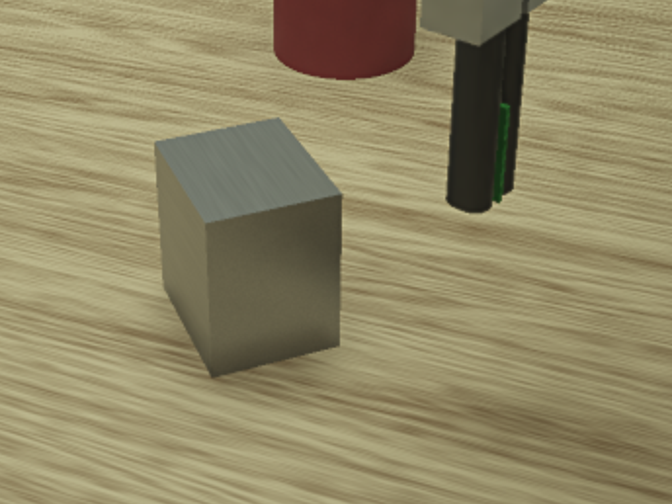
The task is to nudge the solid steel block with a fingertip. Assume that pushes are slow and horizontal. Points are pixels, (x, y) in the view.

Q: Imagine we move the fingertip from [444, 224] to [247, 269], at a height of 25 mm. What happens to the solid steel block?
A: It slides, and turns clockwise by about 40° (seen from above).

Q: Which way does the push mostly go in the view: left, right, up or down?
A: left
